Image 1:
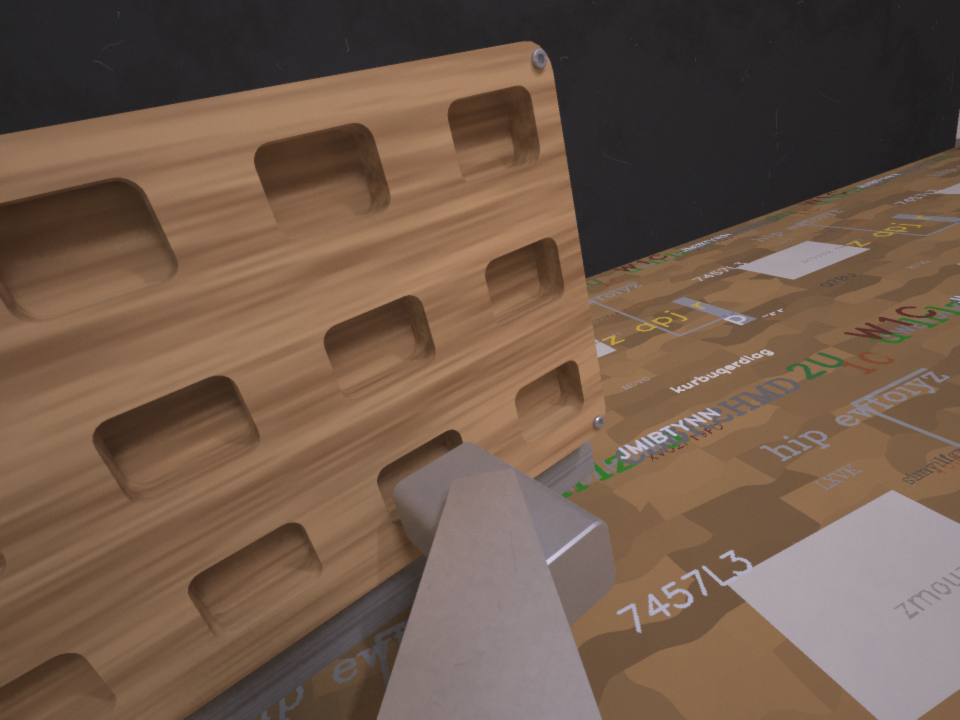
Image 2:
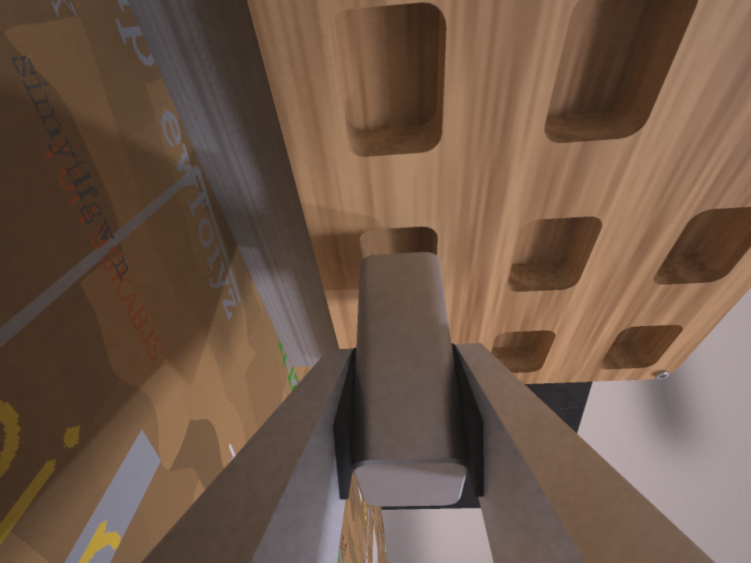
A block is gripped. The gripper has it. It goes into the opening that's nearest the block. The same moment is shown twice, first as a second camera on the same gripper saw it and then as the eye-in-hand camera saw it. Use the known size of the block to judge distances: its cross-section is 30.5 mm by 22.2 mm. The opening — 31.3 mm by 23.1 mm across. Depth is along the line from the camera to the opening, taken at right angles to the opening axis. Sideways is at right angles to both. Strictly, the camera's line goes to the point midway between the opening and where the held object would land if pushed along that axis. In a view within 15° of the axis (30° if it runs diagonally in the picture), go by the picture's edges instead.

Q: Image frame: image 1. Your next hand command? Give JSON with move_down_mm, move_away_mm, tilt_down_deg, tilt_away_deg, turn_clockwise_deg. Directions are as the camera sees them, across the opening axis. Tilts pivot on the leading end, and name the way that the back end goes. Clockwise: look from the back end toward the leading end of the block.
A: {"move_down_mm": -0.2, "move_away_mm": 0.1, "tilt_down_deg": 0, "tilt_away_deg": 0, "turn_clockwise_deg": 0}
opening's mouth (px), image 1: [427, 477]
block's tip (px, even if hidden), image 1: [441, 489]
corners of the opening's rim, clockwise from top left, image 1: [372, 473], [457, 424], [474, 480], [395, 531]
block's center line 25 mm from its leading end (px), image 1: [489, 527]
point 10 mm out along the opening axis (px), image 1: [443, 490]
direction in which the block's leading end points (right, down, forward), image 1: [-0.57, -0.21, 0.79]
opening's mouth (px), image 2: [399, 265]
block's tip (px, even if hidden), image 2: [400, 288]
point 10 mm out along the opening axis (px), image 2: [400, 290]
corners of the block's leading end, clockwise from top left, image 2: [360, 255], [437, 251], [435, 316], [370, 319]
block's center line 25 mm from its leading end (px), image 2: [404, 362]
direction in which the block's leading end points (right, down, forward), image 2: [0.00, -0.74, 0.67]
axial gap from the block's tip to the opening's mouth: 9.6 mm
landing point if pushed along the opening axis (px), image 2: [399, 265]
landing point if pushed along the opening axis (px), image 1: [426, 477]
